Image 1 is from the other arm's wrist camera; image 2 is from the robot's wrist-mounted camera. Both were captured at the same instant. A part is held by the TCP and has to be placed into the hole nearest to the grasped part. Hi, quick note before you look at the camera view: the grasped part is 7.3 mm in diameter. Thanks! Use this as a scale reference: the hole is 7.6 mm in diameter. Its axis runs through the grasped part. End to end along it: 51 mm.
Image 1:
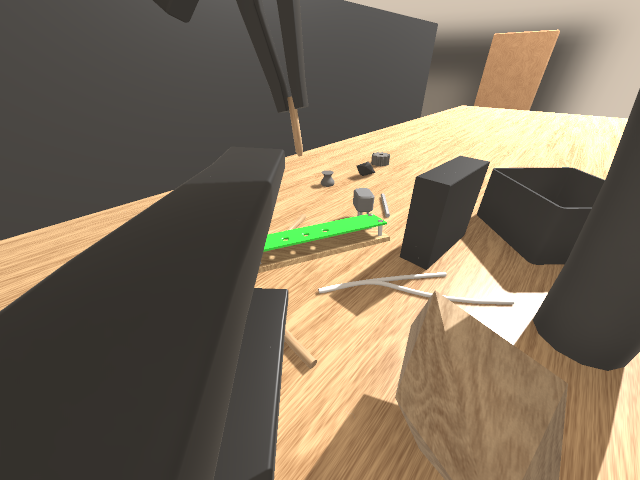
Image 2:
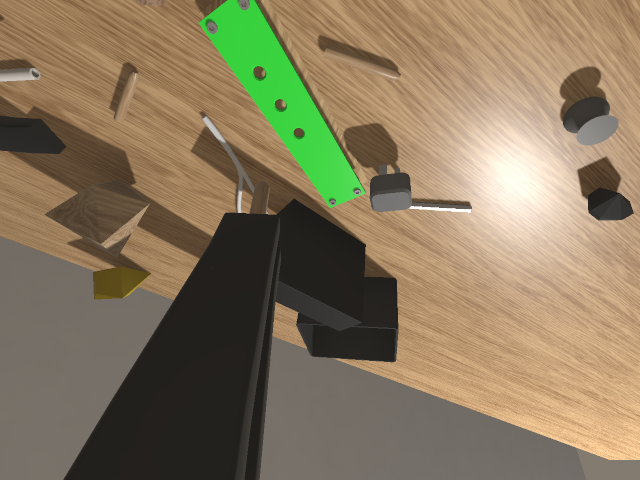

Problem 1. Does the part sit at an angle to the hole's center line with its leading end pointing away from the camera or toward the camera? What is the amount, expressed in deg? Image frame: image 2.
5° away
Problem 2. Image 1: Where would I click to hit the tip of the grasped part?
[300, 156]
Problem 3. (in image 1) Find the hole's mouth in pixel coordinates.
[305, 234]
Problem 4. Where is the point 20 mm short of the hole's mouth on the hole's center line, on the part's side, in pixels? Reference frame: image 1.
[304, 217]
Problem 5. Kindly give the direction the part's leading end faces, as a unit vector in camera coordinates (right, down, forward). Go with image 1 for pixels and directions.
[0.13, 0.91, 0.39]
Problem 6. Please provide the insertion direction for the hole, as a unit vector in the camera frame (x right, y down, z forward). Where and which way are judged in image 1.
[0.05, 0.90, 0.44]
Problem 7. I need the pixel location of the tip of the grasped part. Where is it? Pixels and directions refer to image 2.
[263, 183]
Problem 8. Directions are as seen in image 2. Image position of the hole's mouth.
[280, 105]
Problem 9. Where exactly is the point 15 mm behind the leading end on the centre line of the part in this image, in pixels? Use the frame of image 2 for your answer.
[260, 201]
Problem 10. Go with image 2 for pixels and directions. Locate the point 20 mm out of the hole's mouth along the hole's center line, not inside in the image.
[277, 119]
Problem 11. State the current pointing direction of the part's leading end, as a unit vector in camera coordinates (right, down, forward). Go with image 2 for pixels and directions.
[-0.04, -0.67, 0.74]
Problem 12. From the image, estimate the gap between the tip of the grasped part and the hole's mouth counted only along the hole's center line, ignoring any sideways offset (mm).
84.2
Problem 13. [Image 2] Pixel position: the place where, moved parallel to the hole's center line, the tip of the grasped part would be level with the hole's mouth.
[279, 107]
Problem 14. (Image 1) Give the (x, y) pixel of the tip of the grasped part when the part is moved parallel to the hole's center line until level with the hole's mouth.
[306, 234]
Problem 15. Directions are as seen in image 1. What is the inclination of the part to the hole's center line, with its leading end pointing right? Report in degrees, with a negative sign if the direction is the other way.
4
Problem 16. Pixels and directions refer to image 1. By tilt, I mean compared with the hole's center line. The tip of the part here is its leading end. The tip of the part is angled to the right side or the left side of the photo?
It is angled to the right side.
